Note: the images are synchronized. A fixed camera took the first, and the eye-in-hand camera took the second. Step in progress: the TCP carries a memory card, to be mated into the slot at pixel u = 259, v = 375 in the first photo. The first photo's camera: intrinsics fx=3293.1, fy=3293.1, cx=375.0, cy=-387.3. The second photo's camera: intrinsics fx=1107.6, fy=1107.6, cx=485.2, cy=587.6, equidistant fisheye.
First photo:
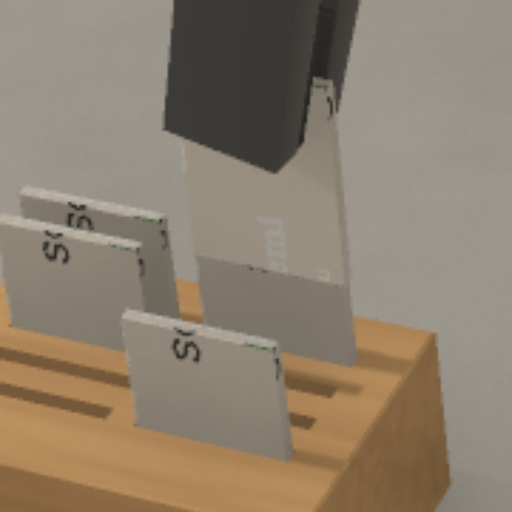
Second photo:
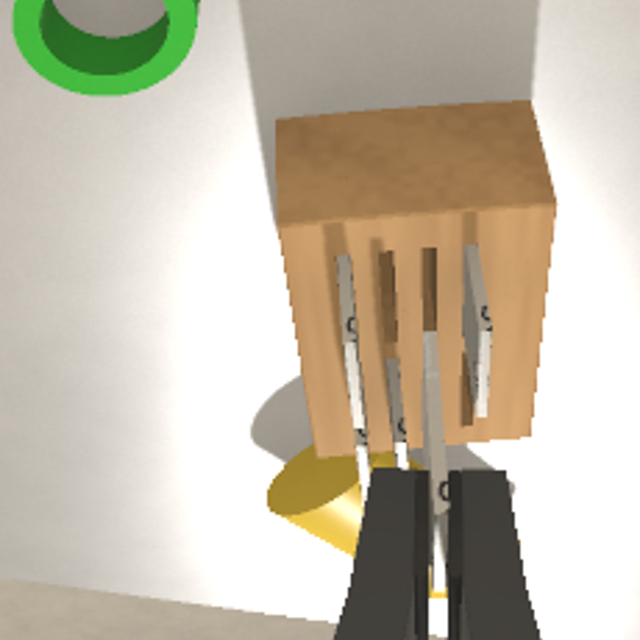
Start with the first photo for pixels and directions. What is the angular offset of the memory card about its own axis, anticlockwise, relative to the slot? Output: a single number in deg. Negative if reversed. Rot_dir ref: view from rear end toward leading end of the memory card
-1
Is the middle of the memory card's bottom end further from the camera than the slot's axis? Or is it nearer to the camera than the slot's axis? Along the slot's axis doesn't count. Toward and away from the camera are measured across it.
Nearer
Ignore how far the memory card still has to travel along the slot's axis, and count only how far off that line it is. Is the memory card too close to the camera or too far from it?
Too close
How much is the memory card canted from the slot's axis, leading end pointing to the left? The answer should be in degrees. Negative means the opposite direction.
1
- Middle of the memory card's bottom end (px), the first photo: (272, 267)
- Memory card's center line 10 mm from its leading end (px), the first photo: (265, 206)
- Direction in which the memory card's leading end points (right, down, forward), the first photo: [0.08, 0.92, 0.38]
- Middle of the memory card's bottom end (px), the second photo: (428, 378)
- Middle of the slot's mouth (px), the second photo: (388, 299)
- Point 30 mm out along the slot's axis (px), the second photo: (403, 435)
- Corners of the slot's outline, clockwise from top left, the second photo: (378, 251), (393, 250), (398, 342), (384, 343)
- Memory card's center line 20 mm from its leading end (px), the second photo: (435, 484)
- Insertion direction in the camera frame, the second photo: [-0.13, -0.88, 0.45]
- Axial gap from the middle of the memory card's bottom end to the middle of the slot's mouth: 24.4 mm
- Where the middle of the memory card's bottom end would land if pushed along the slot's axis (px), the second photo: (414, 269)
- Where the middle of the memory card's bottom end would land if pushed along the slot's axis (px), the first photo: (289, 406)
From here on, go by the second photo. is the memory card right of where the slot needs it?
yes
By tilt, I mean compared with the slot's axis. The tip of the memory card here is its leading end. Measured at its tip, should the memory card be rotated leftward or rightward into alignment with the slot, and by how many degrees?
Leftward, 3°
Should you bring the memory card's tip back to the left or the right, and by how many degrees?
The left, 3°
